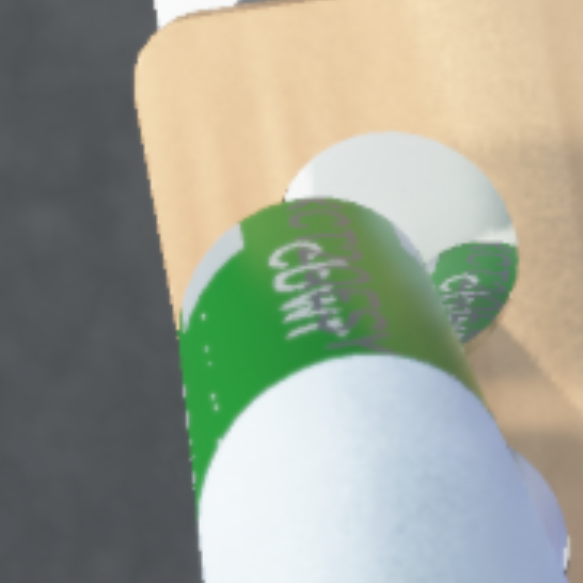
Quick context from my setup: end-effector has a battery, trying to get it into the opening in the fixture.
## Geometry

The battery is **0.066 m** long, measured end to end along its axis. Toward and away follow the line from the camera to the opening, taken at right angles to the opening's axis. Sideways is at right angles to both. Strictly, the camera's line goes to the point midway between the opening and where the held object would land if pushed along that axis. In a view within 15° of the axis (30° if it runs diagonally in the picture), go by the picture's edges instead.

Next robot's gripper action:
Tilt the battery's rear end 17° to the left and 7° away from the viewer, pivoting on its tip. Move the battery 4.0 mm to the right and 2.8 mm toward the viewer. Then guide it straight in.

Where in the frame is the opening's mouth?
(394, 253)

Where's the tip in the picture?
(308, 321)

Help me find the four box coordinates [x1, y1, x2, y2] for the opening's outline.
[272, 132, 517, 374]

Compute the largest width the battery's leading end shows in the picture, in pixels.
264

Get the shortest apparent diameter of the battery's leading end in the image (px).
242

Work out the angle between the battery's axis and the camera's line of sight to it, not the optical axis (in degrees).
25

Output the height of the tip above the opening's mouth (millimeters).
9.7

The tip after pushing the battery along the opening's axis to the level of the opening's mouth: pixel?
(332, 265)
